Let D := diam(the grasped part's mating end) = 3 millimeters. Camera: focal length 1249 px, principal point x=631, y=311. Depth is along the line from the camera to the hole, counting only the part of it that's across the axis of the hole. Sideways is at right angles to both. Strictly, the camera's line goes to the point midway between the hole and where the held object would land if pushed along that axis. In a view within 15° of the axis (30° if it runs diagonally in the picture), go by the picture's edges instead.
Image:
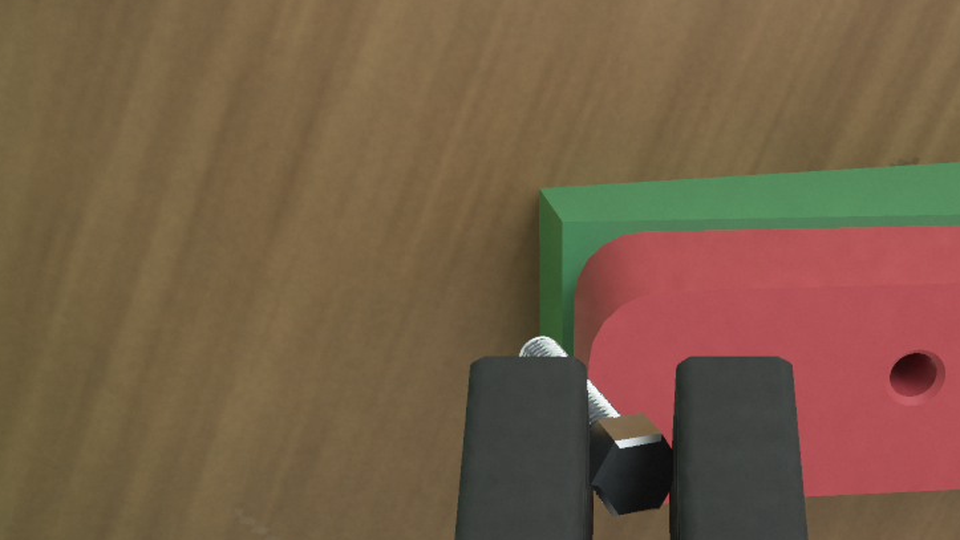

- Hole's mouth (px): x=915, y=377
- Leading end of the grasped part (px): x=539, y=356
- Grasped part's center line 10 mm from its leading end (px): x=592, y=421
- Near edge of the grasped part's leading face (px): x=529, y=338
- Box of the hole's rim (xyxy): [891, 355, 939, 399]
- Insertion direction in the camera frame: [-0.13, -0.39, 0.91]
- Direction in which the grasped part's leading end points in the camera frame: [-0.38, -0.35, 0.86]
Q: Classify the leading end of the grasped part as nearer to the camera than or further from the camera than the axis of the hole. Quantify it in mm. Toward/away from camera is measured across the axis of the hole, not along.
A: 26.7 mm nearer
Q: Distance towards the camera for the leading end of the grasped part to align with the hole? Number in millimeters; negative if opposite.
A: -26.7
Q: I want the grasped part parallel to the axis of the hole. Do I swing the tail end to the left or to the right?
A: Left
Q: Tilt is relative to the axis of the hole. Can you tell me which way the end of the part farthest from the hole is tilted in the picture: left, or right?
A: Right
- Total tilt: 15 degrees
